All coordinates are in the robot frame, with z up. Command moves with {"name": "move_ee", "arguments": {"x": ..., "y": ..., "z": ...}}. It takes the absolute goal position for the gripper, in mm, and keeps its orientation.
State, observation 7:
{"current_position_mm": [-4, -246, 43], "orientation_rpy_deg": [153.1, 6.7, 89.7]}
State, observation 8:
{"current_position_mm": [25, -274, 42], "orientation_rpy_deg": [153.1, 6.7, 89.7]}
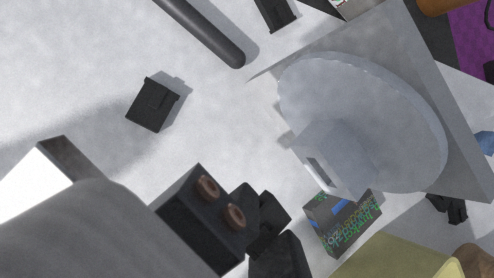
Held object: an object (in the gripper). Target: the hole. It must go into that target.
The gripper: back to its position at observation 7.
{"name": "move_ee", "arguments": {"x": -4, "y": -246, "z": 43}}

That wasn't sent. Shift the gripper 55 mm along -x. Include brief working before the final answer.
Now at [25, -274, 42]
Move by [-55, 0, 0]
x: 25 - 55 = -30
y: -274 + 0 = -274
z: 42 + 0 = 42
Answer: {"name": "move_ee", "arguments": {"x": -30, "y": -274, "z": 42}}
